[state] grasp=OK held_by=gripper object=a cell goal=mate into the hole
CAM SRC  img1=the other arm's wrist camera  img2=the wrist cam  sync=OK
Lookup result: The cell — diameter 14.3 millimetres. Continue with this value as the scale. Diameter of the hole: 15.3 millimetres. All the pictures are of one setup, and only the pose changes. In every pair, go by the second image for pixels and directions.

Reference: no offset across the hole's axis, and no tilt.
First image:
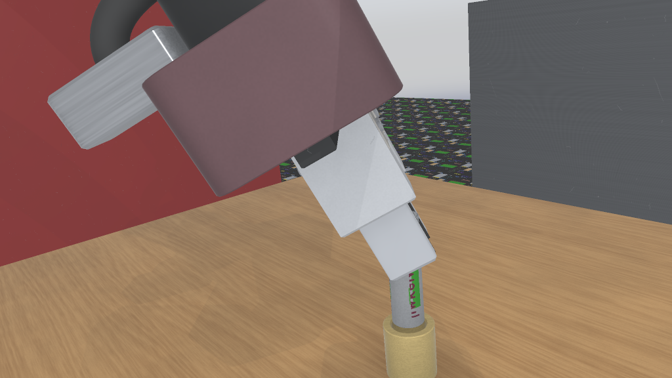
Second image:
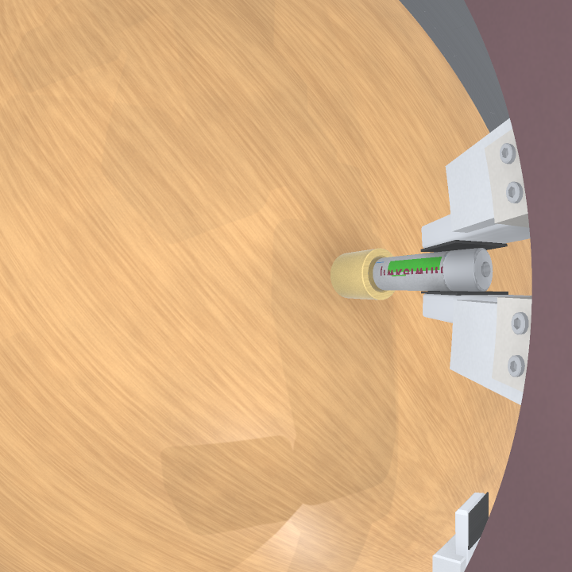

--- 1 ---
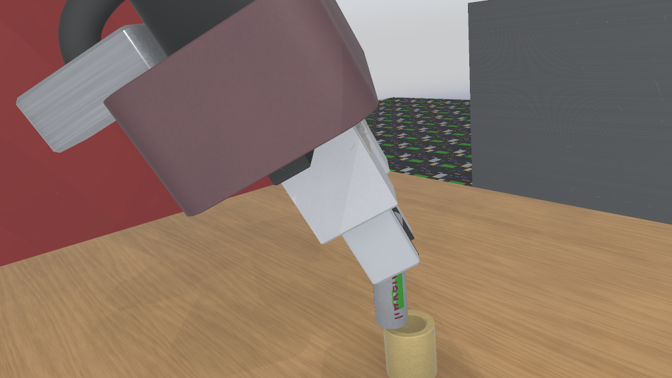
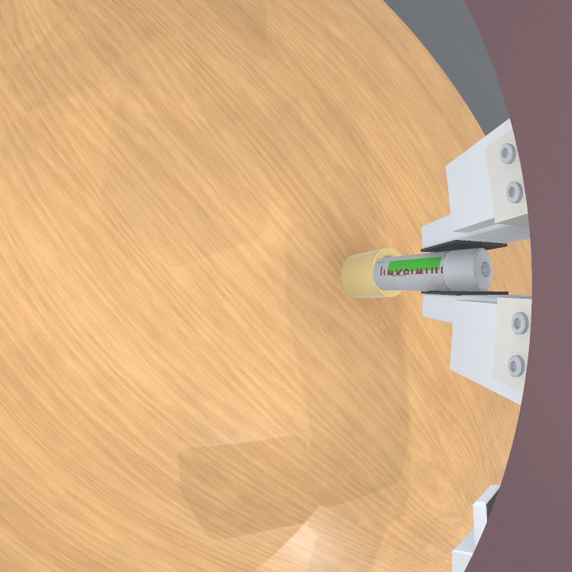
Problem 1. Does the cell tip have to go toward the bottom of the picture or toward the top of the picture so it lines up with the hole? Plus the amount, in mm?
up, 0.5 mm
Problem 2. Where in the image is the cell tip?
[384, 273]
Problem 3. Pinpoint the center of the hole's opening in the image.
[391, 271]
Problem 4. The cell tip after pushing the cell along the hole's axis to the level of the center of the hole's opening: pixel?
[380, 274]
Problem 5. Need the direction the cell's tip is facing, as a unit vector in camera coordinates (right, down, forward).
[-0.42, 0.00, 0.91]

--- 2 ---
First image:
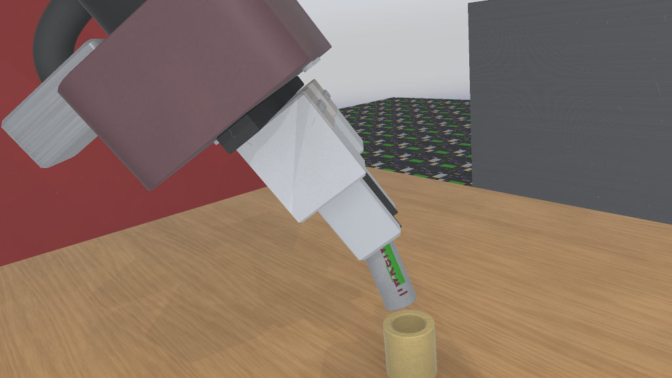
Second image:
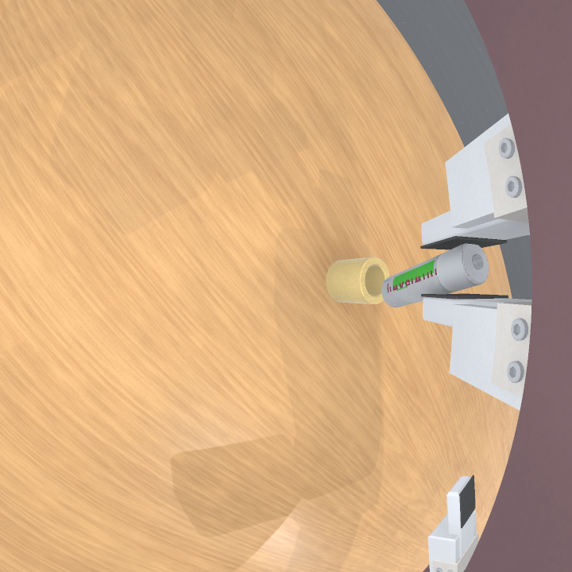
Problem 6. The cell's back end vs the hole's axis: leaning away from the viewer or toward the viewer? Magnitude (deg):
toward, 18.2 degrees
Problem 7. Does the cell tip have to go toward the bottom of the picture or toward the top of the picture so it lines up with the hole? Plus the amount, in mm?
up, 5.4 mm
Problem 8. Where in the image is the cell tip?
[394, 292]
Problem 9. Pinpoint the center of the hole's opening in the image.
[376, 280]
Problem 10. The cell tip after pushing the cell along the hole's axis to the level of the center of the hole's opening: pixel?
[372, 291]
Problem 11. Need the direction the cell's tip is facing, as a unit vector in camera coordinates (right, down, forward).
[-0.24, 0.21, 0.95]
